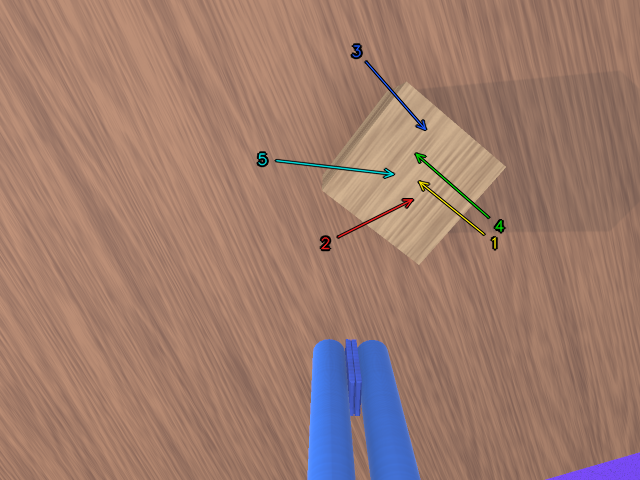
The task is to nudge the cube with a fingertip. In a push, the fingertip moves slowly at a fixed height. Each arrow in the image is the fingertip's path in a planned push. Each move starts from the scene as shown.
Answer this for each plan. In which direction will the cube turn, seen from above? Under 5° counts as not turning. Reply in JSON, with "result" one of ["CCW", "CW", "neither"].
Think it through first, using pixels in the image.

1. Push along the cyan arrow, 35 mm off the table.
Center of mass: (401, 171)
Path: (276, 160) to (393, 174)
Looking along the push, its line passes 1 mm right of the center of mass.
The fingertip meets that side 31° from head-on, so it slides along it, and the force ends up right of the center of mass.
That turns it counterclockwise.
Answer: {"result": "CCW"}

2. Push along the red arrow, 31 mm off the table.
Center of mass: (401, 171)
Path: (338, 237) to (411, 199)
Looking along the push, its line passes 16 mm right of the center of mass.
Pushing on the right turns it counterclockwise.
Answer: {"result": "CCW"}
